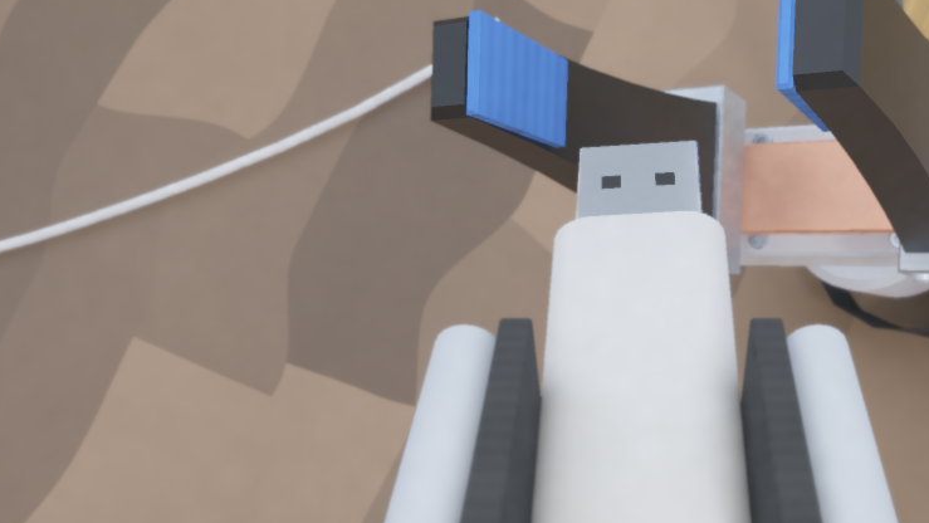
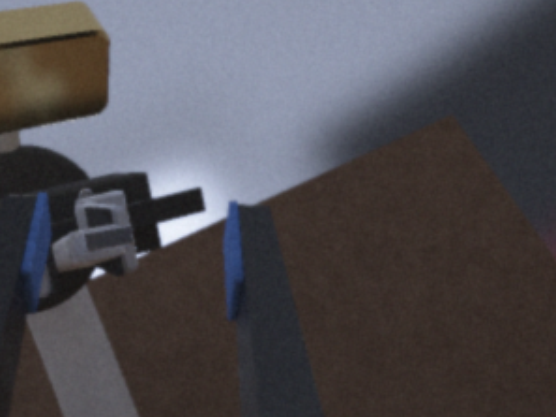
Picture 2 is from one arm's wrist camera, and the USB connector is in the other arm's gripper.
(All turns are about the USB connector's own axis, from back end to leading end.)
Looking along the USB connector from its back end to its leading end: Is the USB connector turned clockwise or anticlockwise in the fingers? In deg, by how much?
Anticlockwise, 4 degrees

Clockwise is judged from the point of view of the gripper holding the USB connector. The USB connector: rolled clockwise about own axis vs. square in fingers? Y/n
No

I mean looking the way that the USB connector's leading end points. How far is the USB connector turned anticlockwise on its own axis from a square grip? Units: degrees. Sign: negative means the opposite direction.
4

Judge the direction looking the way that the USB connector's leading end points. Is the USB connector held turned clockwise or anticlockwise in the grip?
Anticlockwise
